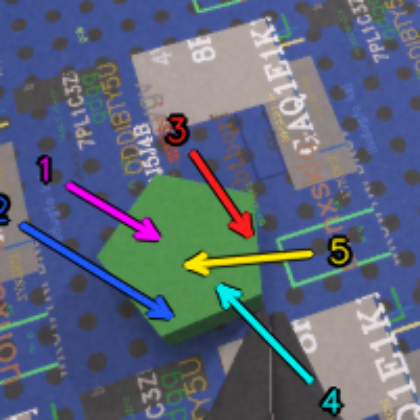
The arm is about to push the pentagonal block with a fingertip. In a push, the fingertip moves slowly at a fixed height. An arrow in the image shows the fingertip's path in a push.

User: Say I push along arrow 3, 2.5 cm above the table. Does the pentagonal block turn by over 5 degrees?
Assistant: Yes
